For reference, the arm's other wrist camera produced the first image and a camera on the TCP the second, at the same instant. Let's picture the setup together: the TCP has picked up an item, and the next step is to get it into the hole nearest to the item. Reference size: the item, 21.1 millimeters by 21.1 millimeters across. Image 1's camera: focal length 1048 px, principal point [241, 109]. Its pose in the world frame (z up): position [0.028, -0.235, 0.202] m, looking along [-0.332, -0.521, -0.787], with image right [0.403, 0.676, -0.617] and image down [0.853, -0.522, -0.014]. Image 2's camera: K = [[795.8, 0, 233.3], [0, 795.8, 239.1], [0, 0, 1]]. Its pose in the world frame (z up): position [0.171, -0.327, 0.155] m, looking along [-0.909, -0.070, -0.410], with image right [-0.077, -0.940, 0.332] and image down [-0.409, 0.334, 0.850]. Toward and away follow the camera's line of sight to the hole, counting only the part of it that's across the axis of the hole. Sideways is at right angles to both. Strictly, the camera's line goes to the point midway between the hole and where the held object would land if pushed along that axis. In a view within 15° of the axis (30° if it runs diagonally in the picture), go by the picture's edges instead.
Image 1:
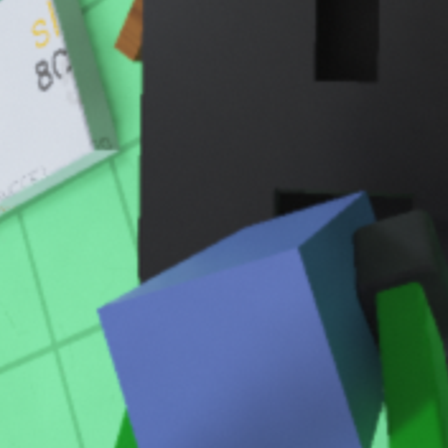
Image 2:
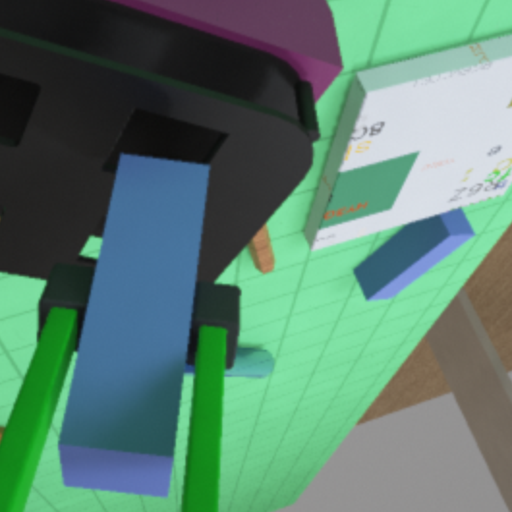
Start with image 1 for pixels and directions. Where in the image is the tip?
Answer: [324, 271]
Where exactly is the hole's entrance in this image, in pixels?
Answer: [342, 263]
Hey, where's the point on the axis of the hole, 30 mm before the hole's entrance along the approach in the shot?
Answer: [288, 290]
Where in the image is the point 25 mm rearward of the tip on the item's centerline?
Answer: [301, 298]
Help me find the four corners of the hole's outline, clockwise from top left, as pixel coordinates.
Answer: [278, 191], [411, 198], [408, 339], [275, 326]
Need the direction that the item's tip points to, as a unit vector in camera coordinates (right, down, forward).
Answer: [0.20, 0.00, 0.98]
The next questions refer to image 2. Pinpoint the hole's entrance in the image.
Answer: [163, 152]
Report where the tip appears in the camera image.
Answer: [163, 188]
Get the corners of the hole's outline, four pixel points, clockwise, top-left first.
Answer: [135, 110], [226, 135], [188, 189], [103, 169]
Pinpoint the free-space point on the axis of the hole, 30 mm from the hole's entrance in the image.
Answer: [165, 251]
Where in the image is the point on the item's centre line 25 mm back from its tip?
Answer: [149, 271]
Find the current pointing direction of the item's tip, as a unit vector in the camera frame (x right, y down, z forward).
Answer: [0.07, -0.79, 0.61]
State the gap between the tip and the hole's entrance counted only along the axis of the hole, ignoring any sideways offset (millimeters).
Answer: 11.5
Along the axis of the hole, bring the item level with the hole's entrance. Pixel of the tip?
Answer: [162, 153]
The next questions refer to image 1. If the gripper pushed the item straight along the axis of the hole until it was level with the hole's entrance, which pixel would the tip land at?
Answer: [342, 262]
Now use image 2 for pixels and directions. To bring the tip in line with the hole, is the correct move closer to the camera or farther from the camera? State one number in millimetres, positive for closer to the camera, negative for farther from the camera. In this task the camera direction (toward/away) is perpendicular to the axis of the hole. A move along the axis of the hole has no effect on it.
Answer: 0.2
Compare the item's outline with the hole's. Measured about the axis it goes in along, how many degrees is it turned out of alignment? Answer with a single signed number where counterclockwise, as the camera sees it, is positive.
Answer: +19 degrees
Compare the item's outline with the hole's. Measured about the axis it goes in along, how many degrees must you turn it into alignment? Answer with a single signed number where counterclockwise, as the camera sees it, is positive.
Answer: -19 degrees
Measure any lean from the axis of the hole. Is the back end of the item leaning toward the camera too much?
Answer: Yes
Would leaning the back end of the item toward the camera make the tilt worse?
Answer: Yes
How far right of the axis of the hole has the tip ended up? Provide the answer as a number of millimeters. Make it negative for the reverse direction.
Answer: -0.2
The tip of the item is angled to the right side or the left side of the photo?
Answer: It is angled to the right side.
